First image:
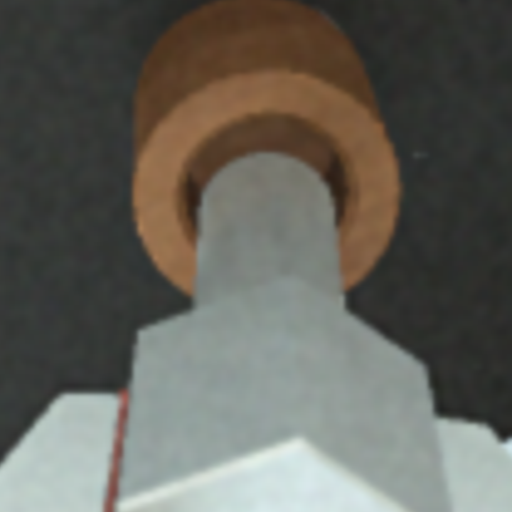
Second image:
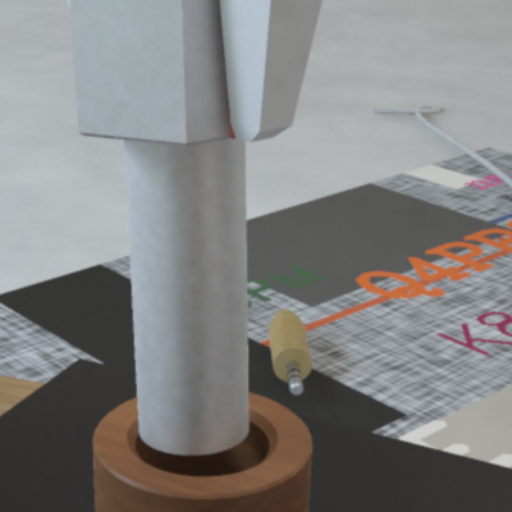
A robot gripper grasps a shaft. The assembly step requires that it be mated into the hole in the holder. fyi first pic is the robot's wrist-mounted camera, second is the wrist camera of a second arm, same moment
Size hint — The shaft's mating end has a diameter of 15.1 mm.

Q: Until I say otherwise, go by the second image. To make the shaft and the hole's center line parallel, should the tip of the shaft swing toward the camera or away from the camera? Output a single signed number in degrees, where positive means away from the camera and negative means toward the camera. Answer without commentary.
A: 3
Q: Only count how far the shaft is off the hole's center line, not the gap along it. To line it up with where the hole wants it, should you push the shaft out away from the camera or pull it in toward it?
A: Push out
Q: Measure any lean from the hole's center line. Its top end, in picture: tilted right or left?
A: left
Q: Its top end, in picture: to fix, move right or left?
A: right
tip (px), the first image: [266, 215]
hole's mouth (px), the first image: [267, 197]
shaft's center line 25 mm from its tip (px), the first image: [269, 321]
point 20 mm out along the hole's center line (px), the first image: [280, 278]
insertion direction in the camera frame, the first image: [0.00, -0.29, 0.96]
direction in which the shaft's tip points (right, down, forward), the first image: [0.06, -0.29, 0.96]
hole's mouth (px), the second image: [202, 436]
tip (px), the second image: [194, 428]
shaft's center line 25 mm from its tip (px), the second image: [188, 256]
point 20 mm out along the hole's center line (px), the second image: [203, 304]
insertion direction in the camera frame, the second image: [0.00, 0.91, 0.42]
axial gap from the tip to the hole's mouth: 1.6 mm
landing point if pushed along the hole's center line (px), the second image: [193, 439]
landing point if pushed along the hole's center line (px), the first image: [266, 209]
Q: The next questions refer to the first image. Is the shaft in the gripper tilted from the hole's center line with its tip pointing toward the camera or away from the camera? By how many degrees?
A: 1° away
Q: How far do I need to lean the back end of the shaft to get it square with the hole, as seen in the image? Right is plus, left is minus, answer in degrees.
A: 3°
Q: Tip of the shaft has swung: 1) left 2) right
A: 2
